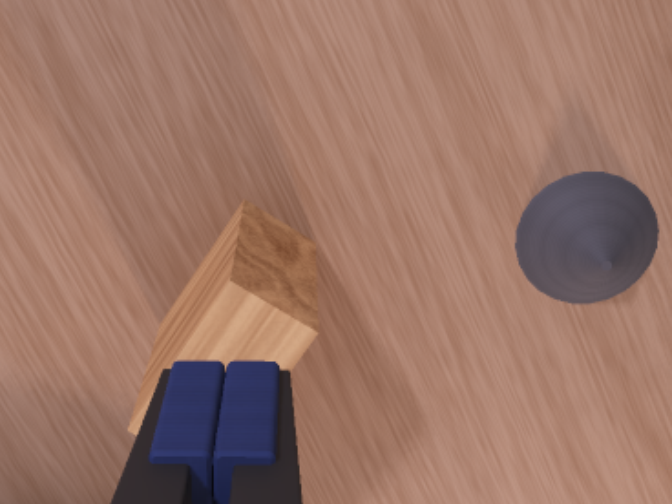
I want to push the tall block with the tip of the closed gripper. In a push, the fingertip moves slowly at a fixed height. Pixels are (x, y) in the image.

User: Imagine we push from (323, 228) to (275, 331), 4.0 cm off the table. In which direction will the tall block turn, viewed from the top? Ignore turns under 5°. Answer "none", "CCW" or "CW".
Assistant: CW

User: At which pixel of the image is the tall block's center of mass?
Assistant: (229, 328)
